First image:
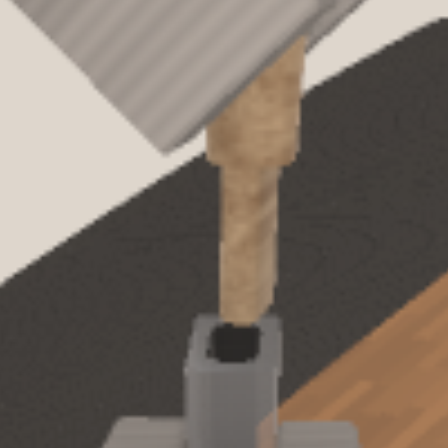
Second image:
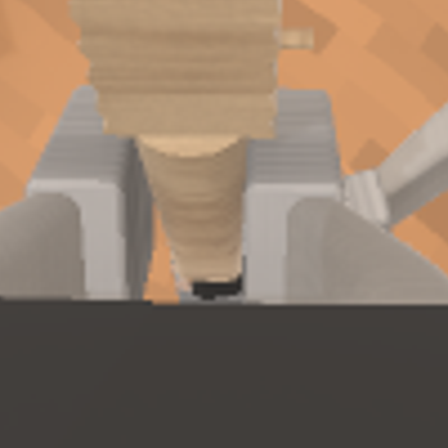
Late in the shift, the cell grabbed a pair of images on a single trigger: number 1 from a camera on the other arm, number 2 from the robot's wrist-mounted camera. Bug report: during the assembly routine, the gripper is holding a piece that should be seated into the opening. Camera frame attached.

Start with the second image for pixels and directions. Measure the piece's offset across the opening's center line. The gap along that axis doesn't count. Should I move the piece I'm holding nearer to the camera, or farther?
I should move it nearer.
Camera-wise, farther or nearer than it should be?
Farther
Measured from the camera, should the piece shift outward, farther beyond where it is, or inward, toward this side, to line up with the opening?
Inward
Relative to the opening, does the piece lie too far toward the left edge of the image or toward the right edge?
It lies too far toward the left edge.
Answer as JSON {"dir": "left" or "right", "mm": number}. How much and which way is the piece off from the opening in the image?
{"dir": "left", "mm": 2.4}
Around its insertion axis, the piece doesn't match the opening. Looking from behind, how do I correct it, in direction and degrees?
Counter-clockwise by 14.1°
